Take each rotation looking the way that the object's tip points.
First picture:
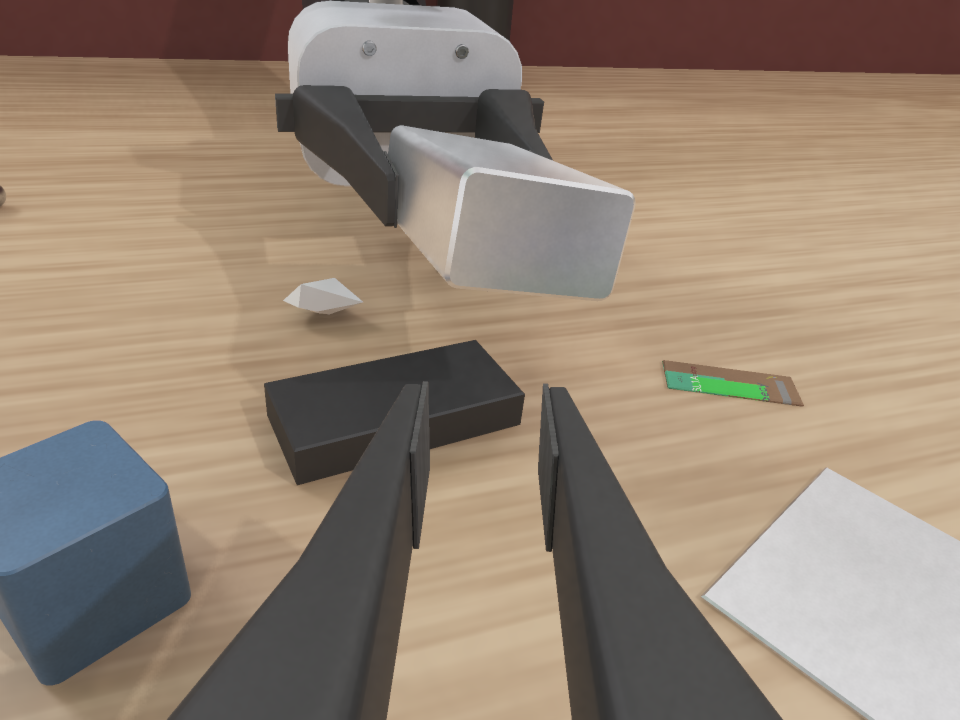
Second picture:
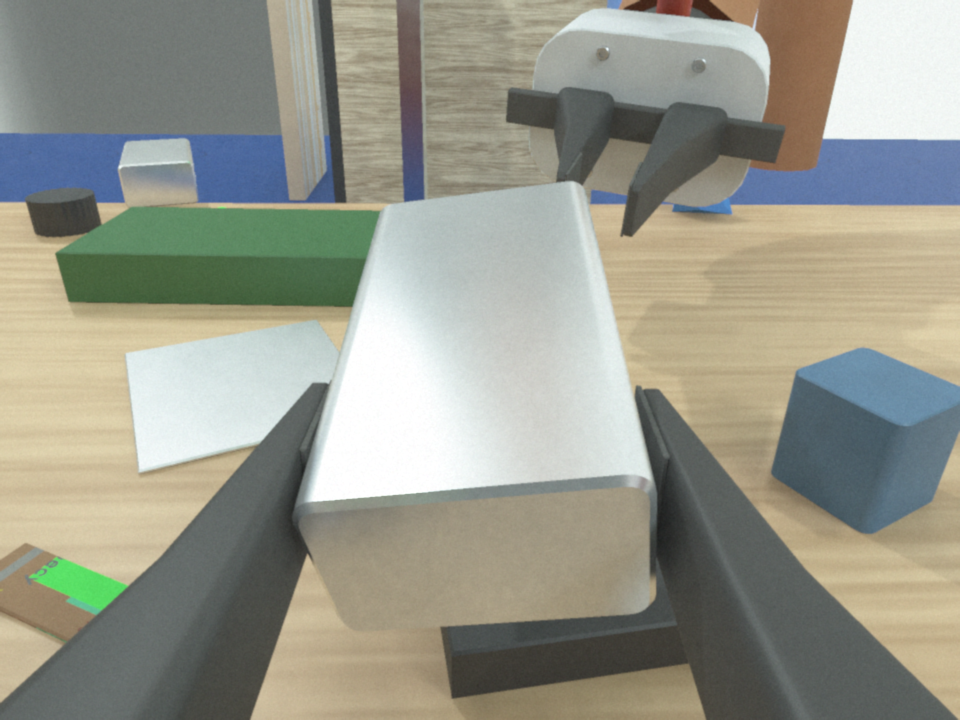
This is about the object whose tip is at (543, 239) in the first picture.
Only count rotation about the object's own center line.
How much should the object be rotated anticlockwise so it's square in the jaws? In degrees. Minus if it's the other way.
-8.8
